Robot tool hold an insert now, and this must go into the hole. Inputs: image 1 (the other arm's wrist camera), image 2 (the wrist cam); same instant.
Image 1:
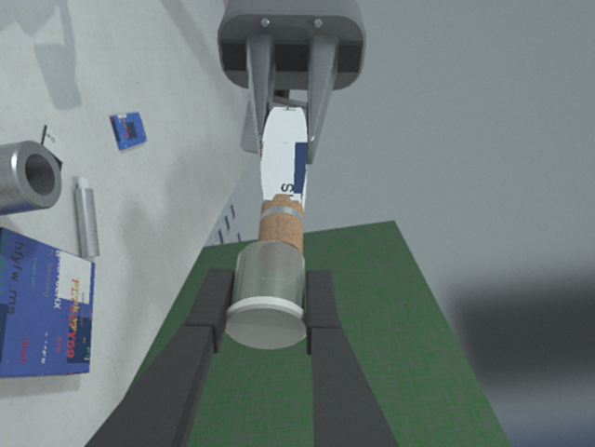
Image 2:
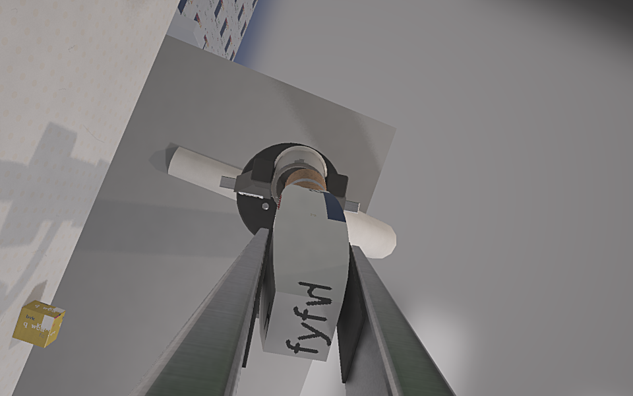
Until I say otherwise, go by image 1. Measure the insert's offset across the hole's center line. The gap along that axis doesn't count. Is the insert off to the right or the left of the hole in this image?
The right

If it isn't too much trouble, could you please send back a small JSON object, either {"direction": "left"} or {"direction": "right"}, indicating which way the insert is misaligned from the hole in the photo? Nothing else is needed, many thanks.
{"direction": "right"}

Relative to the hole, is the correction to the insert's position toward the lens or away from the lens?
Toward the lens

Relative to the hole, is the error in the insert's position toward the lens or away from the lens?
Away from the lens

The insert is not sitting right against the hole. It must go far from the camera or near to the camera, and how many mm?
Near to the camera, by 2.8 mm.
